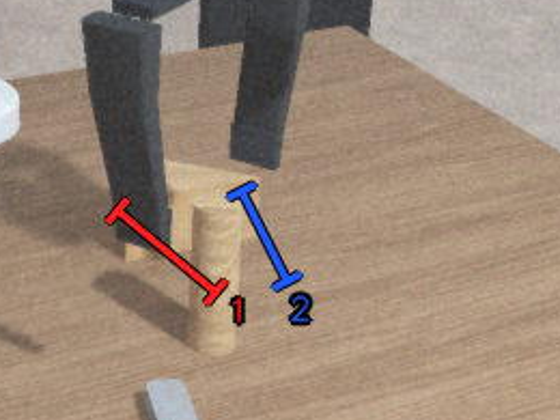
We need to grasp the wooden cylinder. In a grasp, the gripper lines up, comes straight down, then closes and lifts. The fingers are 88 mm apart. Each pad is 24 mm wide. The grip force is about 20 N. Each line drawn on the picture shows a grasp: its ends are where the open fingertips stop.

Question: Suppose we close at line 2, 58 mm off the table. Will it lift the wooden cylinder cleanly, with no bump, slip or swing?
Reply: No.
